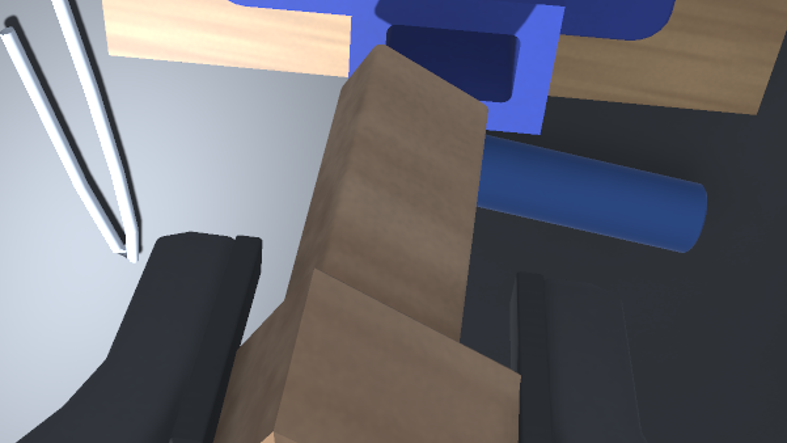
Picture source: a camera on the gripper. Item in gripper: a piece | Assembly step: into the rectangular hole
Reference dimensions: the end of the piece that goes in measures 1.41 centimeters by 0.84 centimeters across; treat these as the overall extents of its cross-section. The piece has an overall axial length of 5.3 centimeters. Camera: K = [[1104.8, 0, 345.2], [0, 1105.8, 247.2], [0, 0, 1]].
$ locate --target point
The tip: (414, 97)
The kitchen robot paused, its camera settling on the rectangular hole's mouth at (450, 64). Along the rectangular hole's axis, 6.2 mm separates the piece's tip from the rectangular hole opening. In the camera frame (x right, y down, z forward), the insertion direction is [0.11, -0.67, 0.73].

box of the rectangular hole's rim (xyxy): [382, 23, 522, 103]
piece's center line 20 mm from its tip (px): (388, 231)
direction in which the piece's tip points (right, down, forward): [0.17, -0.72, 0.67]
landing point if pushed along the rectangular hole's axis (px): (418, 64)
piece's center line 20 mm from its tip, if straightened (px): (402, 219)
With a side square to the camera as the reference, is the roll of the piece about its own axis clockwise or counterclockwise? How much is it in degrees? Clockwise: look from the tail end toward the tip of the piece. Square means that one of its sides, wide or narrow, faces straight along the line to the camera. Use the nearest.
clockwise, 24.5°
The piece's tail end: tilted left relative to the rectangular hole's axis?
yes
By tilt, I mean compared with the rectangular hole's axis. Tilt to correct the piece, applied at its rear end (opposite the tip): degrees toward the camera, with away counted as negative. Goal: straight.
4.9°
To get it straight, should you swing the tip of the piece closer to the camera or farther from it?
farther
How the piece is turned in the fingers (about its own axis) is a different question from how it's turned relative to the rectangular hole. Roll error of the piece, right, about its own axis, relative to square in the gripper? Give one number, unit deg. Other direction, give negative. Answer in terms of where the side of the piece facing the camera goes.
27.2
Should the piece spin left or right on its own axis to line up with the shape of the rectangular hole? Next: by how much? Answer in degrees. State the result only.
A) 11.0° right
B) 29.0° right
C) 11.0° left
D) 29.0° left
D
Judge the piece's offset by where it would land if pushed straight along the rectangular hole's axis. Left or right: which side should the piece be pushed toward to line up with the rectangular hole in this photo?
right
